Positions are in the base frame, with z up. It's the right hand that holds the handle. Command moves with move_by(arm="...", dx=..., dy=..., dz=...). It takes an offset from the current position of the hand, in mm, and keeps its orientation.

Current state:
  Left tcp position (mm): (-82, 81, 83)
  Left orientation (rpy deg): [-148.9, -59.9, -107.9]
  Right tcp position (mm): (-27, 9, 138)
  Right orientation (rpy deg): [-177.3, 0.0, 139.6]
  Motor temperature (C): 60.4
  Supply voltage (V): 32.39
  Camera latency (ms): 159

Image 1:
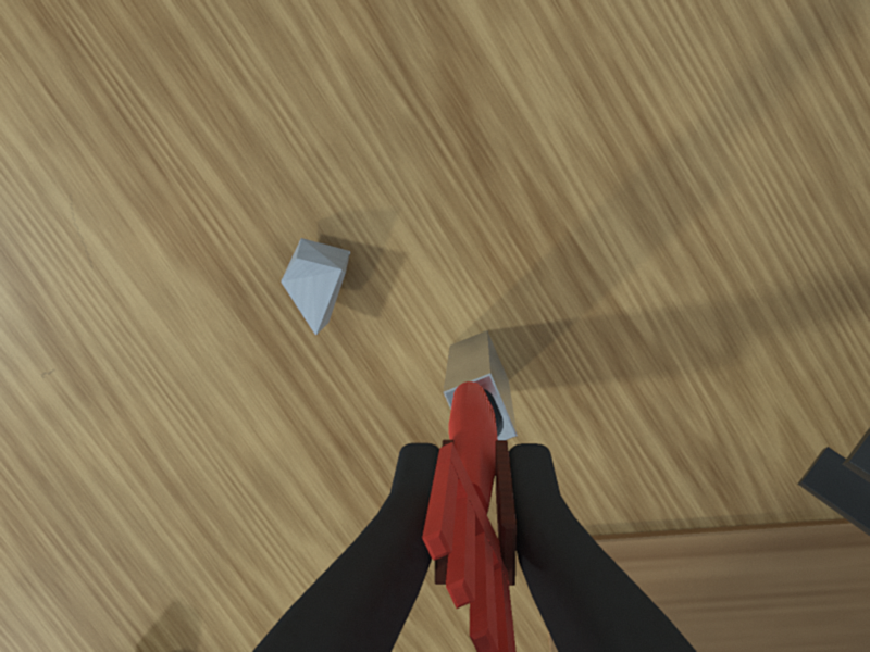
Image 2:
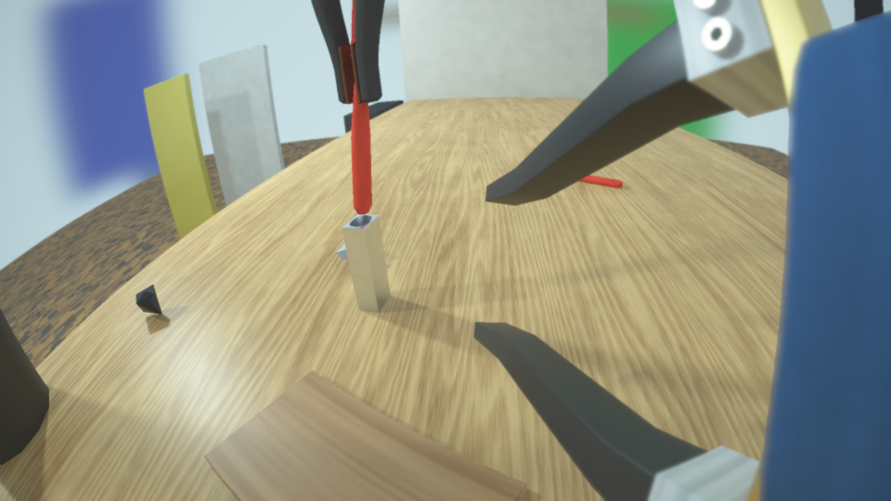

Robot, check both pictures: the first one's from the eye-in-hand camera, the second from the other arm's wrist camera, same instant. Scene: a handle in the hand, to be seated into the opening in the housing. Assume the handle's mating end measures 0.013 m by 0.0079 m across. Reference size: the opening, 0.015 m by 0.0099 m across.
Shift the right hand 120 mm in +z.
move_by(arm="right", dx=0, dy=0, dz=120)

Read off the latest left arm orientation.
[-148.9, -59.9, -107.9]
